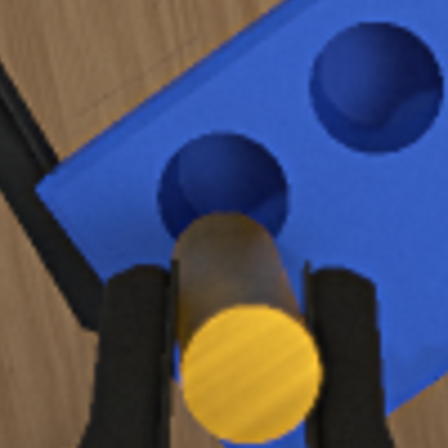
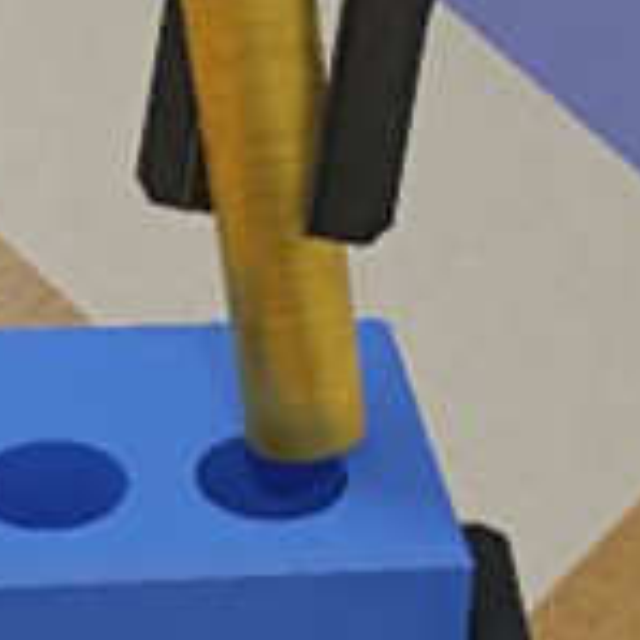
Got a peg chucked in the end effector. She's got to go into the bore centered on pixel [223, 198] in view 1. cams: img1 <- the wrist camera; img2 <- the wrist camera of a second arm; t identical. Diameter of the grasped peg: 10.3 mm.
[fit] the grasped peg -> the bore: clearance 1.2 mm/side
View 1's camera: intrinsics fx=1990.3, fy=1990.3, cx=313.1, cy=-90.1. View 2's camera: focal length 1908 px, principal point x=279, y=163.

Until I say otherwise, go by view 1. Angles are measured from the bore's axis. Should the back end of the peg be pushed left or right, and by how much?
Left, 9°
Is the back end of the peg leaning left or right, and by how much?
Right, 9°
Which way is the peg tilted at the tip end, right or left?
Left
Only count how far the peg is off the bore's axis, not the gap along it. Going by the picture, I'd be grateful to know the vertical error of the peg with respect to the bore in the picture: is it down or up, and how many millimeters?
Down, 6.3 mm
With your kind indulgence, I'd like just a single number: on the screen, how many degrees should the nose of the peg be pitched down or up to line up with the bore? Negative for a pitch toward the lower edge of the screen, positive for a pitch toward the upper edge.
+2°
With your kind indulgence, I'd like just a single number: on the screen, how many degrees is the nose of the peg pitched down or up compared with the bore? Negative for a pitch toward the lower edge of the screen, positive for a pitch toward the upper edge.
-2°
